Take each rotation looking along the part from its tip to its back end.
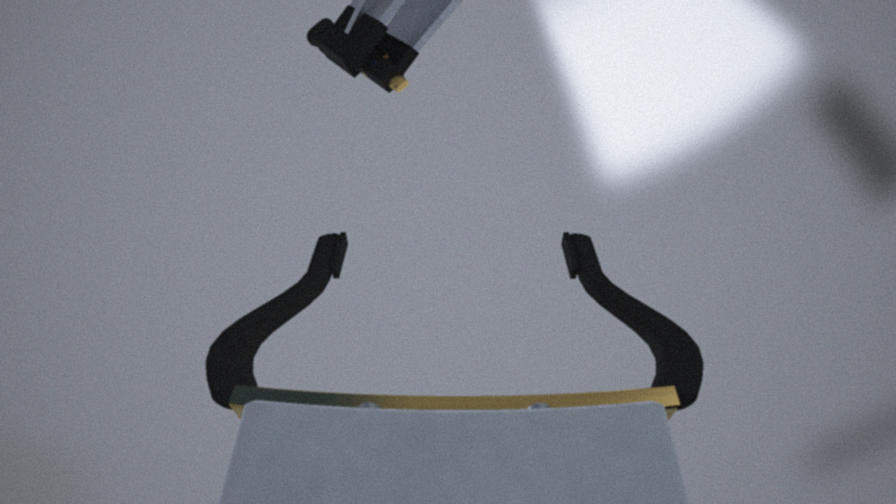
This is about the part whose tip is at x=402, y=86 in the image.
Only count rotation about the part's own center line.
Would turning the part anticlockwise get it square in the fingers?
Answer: Yes
